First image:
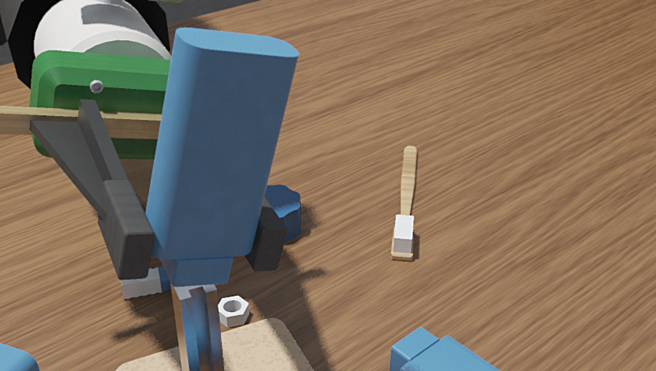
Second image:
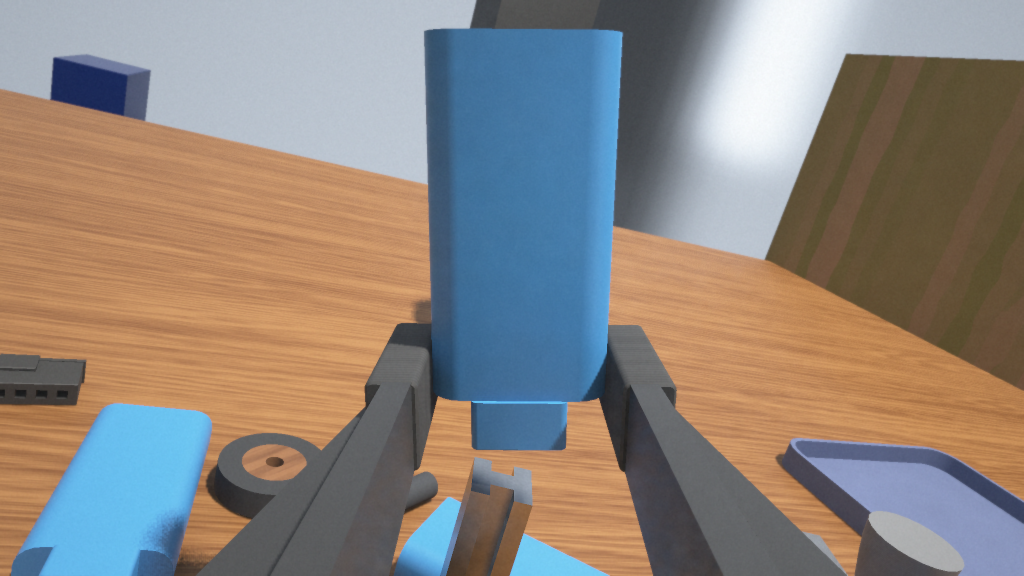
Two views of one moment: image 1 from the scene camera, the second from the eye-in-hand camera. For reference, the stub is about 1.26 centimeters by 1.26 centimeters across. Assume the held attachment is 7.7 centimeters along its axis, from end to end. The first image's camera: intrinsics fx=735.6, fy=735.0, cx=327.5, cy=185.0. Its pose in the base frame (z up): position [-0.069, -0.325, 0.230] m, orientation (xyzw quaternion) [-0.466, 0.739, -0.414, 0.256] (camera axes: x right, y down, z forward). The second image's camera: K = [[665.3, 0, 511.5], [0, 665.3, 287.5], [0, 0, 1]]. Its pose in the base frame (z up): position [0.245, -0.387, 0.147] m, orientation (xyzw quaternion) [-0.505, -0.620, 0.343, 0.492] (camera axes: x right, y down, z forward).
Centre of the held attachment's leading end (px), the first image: x=192, y=268
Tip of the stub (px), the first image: x=193, y=283
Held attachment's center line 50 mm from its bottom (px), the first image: x=221, y=130
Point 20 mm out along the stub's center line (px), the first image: x=187, y=235
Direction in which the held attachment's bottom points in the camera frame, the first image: [-0.25, 0.87, 0.43]
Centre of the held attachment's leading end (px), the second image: x=518, y=428
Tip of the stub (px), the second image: x=502, y=480
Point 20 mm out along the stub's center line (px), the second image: x=528, y=394
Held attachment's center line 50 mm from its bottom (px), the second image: x=521, y=188
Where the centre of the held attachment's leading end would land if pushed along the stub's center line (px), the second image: x=506, y=468
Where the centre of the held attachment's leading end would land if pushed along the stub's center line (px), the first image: x=195, y=292

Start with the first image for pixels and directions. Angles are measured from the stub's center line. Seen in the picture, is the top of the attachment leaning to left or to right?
right

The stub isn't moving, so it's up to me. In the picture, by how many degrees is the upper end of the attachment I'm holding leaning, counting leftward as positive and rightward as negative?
-15°

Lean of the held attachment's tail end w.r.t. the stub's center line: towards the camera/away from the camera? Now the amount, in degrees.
Away, 2°

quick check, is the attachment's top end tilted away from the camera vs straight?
yes

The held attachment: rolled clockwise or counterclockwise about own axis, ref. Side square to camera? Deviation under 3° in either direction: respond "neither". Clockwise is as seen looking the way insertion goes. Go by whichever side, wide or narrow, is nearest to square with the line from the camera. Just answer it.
Counterclockwise

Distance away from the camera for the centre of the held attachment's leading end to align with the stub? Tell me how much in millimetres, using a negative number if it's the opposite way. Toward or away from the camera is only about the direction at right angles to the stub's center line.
4.6

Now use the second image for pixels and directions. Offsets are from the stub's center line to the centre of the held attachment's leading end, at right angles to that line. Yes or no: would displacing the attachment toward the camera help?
Yes

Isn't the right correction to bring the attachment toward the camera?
Yes
